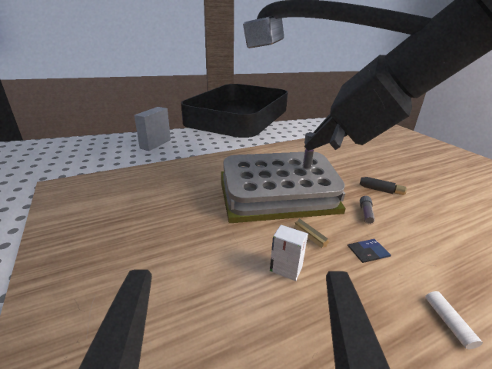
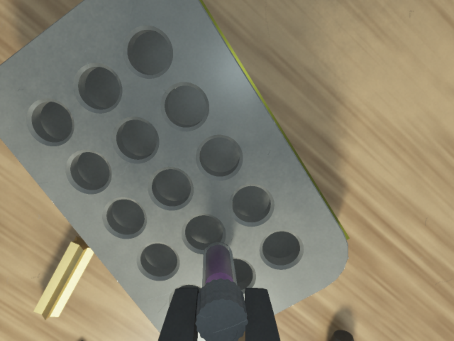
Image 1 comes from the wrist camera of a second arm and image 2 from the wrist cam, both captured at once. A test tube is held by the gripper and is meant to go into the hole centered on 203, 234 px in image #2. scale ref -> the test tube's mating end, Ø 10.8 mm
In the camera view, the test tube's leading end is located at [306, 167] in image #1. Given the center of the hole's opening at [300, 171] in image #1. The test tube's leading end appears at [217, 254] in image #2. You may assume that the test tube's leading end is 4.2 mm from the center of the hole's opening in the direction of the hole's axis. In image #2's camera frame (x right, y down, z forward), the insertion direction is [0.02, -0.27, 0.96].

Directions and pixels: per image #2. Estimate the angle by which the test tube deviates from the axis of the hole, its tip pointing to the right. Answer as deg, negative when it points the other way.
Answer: -4

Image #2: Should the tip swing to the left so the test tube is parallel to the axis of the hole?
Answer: no

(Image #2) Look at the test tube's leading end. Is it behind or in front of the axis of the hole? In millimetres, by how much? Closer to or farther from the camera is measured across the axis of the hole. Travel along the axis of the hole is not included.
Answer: behind, 5.0 mm

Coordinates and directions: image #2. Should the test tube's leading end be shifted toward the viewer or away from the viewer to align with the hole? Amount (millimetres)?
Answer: toward, 5.0 mm

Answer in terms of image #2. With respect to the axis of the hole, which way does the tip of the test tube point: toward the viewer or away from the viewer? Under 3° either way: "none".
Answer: away
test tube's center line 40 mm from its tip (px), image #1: [311, 135]
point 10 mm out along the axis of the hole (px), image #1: [301, 164]
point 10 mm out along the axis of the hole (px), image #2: [200, 246]
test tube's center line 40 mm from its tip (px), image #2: [221, 319]
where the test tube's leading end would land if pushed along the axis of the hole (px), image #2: [218, 249]
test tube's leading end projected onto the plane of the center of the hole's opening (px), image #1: [306, 170]
